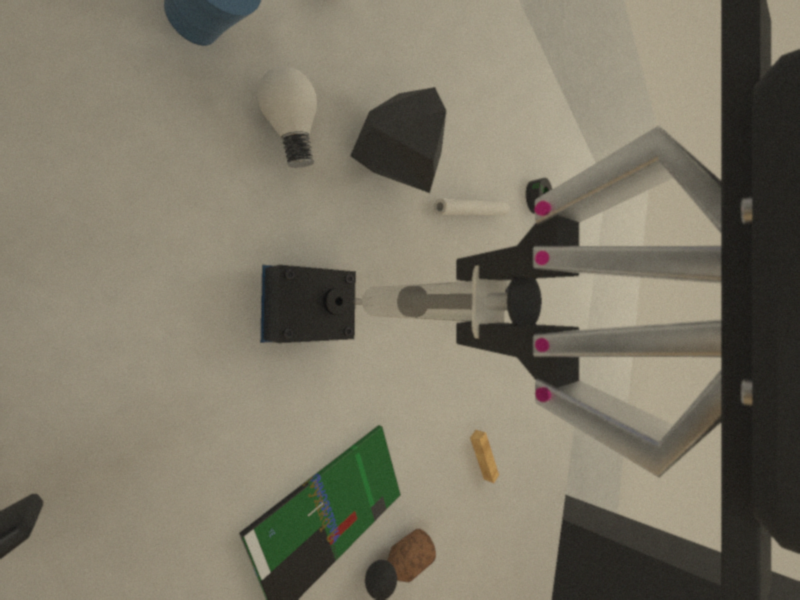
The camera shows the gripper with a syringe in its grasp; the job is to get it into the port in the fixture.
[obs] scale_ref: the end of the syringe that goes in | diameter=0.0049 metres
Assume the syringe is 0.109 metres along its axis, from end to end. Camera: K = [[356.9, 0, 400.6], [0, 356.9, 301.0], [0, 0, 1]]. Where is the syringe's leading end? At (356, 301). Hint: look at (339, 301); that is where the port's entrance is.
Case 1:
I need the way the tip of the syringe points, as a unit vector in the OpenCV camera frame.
[-0.64, 0.00, 0.77]
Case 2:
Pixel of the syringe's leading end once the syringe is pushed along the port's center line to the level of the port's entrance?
(339, 301)
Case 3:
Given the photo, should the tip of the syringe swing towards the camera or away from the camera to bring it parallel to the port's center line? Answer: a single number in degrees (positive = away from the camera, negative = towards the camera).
0
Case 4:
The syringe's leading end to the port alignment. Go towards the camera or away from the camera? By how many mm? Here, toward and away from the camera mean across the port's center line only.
0.0 mm
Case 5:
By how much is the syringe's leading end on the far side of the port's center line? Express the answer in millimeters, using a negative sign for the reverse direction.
0.0
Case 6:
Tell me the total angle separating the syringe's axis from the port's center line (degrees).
0°
